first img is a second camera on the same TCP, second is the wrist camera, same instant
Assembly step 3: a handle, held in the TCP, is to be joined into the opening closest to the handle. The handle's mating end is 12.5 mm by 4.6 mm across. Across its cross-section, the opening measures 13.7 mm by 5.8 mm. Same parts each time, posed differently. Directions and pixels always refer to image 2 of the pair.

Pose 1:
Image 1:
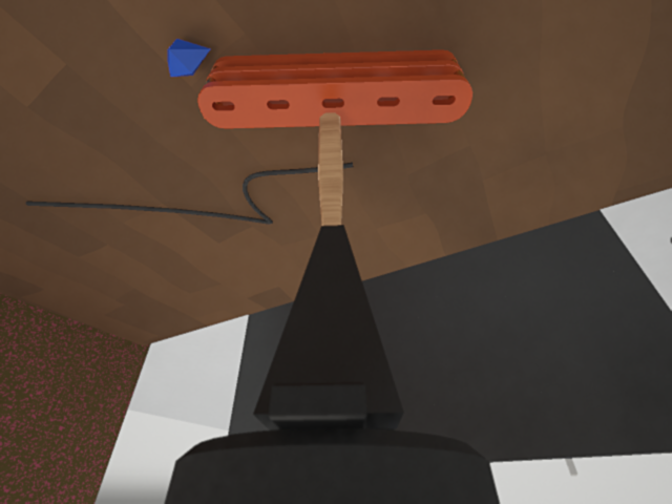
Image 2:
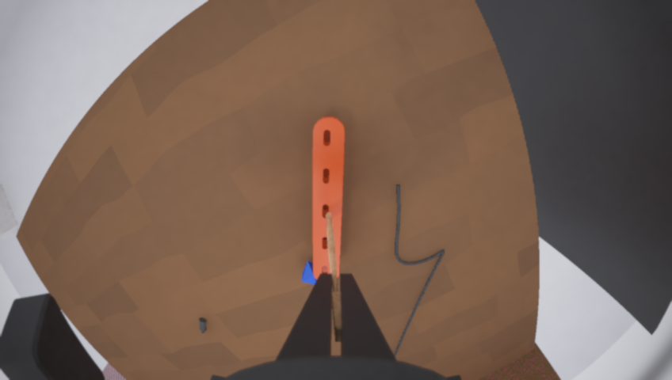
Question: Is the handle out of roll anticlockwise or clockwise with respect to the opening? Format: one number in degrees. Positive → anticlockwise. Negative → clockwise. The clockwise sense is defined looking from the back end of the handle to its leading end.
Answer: 1.6
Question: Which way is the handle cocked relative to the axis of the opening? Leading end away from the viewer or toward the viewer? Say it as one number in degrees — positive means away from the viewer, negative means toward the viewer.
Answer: 0.7
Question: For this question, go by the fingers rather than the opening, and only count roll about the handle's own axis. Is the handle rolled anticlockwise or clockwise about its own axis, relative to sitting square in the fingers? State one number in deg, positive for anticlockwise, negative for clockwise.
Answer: 0.0

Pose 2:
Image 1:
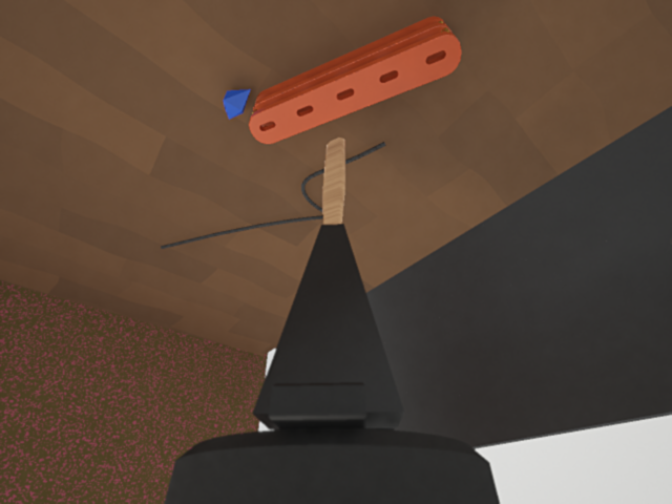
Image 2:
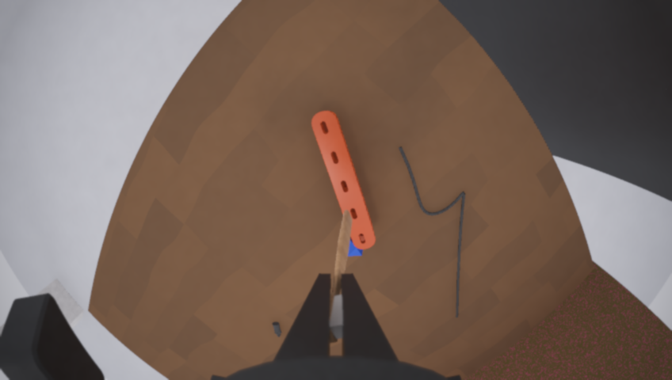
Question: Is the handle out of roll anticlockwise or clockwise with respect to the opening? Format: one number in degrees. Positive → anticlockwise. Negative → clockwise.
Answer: 3.1
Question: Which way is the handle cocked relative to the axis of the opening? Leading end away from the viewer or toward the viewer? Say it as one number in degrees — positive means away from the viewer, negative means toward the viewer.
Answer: -1.6
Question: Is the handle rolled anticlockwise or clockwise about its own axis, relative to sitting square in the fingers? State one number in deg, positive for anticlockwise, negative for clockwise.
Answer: 21.8

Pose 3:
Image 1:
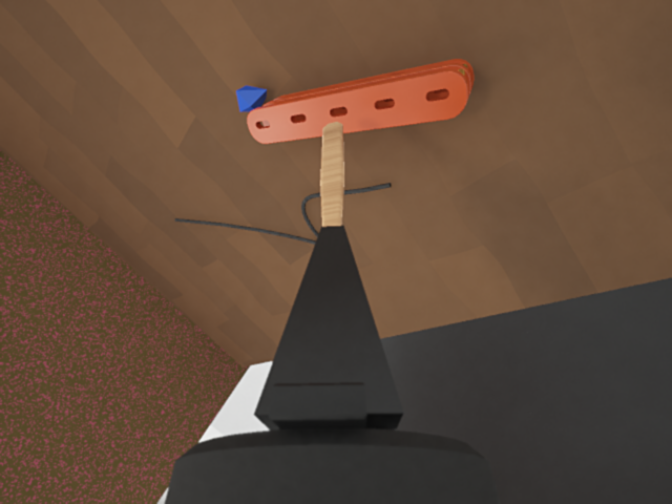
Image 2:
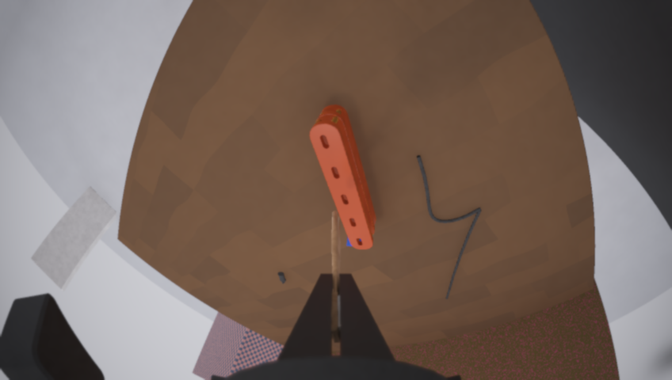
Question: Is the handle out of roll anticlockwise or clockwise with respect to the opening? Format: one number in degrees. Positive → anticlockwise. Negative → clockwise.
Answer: -1.8
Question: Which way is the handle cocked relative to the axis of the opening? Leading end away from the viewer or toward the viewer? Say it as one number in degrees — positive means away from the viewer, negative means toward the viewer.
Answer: 24.3
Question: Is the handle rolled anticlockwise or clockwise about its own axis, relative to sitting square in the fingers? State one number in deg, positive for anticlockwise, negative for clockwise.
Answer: 12.3

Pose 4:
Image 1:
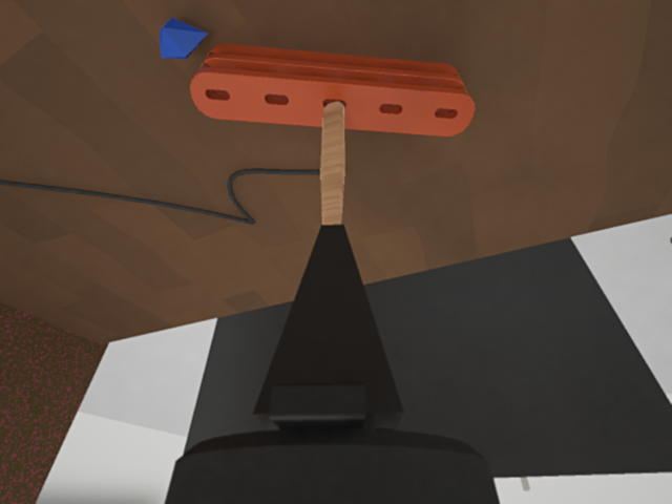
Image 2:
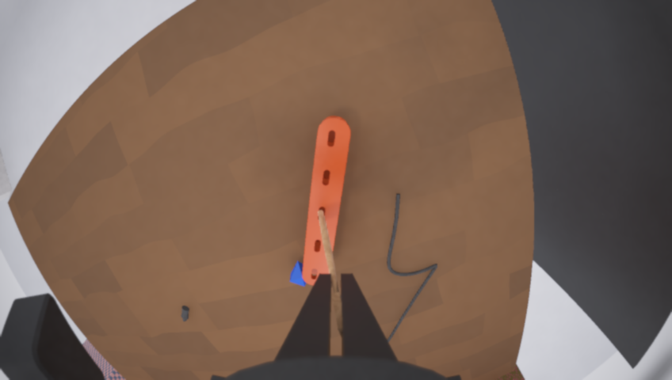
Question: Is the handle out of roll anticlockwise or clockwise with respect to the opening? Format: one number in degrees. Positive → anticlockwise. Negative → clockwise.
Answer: 22.2
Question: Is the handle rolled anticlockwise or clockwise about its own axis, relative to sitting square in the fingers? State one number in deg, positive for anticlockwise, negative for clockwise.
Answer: 14.3

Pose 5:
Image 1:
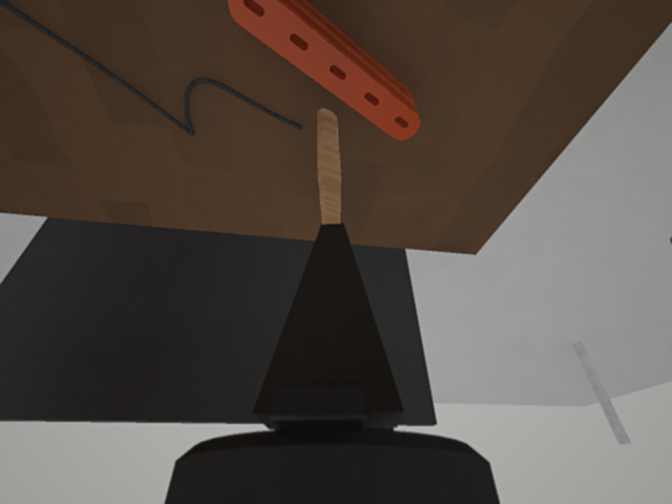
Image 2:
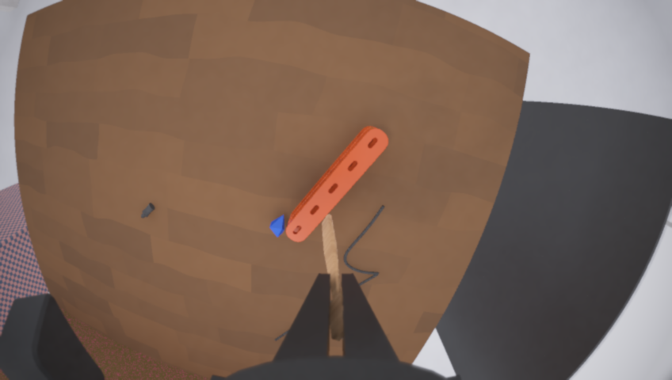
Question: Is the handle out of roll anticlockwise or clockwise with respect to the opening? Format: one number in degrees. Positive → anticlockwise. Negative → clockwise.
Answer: 8.8
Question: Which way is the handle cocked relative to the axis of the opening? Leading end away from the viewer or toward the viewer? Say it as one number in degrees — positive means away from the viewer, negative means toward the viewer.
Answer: 1.1
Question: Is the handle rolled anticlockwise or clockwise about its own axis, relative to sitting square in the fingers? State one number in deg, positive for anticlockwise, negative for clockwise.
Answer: -31.1
